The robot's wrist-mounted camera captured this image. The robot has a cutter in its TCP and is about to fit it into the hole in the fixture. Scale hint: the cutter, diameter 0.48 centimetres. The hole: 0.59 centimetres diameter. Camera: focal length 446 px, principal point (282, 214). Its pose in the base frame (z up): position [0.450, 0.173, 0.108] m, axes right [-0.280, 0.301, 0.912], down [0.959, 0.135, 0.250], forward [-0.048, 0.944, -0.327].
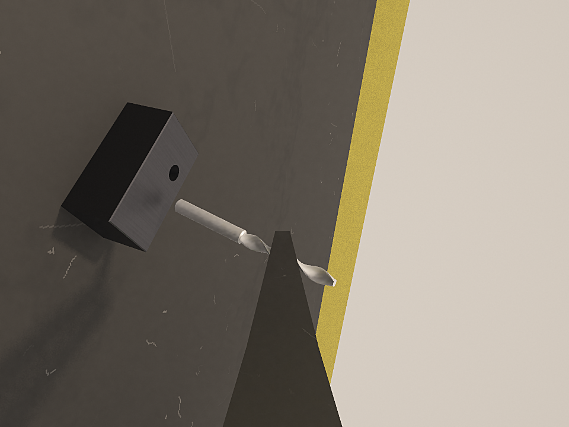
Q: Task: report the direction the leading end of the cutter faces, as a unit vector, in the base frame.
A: [-0.16, -0.01, -0.99]
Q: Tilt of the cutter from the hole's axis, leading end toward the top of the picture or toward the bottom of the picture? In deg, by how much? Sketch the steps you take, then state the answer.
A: Leading end at (178, 205)
50 mm back along its center line: (304, 267)
If it were straight, that would be at (312, 244)
The difference has a component of 25.2 px toward the bottom of the picture
At about 3.22 px/mm, that's 25.2 / 3.22 = 7.8 mm
Its rear end leans asin(7.8 / 50) = 9° that way, so its leading end points toward the top of the picture
=> Up, 9 deg
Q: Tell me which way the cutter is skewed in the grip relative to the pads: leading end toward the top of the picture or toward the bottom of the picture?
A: Up
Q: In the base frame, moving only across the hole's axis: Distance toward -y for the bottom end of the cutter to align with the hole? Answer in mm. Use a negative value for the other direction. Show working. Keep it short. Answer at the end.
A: Move toward the bottom of the picture ≈ -10.4 mm, along [1.00, 0.04, 0.00]
Move away from the viewer ≈ -0.7 mm, along [-0.04, 1.00, 0.00]
y: -10.4 × 0.04 + -0.7 × 1.0 = -1.1 mm
=> +1.1
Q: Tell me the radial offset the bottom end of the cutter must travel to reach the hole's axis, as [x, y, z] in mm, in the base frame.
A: [-10.3, -1.1, 0.0]
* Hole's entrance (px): (174, 173)
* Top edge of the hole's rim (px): (176, 164)
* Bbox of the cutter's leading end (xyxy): [174, 200, 181, 210]
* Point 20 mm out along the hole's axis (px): (223, 186)
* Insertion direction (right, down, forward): [-0.91, -0.25, 0.33]
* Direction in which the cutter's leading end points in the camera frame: [-0.86, -0.40, 0.32]
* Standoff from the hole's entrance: 4.6 mm
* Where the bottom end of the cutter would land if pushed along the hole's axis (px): (167, 201)
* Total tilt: 9 deg
